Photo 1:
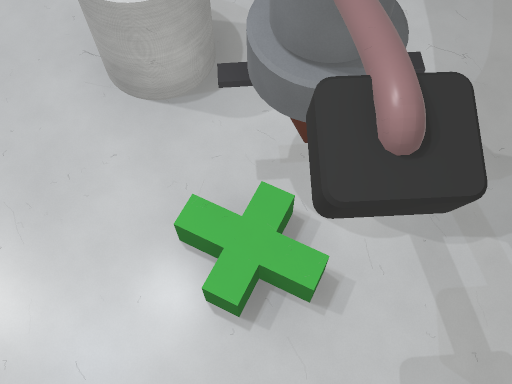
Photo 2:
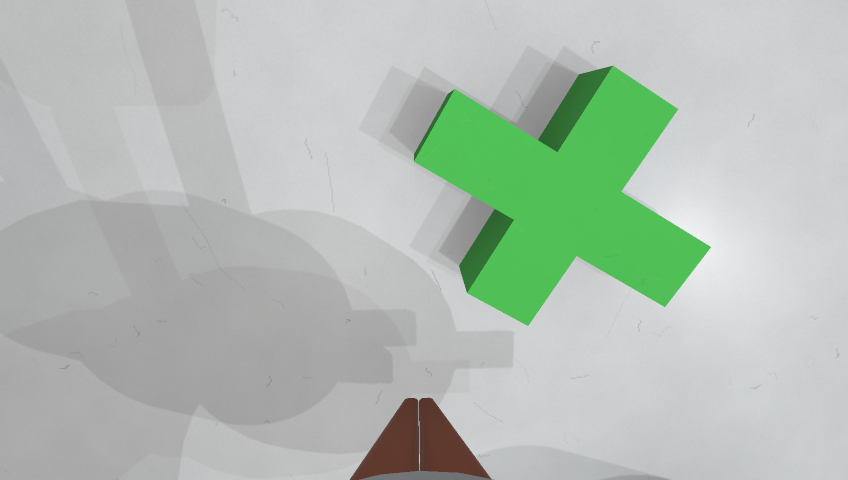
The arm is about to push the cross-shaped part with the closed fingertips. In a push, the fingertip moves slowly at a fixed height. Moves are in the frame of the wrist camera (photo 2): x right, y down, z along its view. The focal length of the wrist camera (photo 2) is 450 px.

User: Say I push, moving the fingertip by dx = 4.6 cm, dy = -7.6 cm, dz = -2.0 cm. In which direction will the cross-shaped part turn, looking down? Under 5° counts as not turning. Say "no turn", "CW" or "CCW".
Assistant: no turn

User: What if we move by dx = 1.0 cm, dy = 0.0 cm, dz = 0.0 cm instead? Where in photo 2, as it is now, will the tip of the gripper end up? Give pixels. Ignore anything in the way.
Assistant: [447, 413]

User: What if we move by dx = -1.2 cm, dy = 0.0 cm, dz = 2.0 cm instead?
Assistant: [390, 393]

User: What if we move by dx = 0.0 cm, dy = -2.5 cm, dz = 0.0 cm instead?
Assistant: [418, 342]
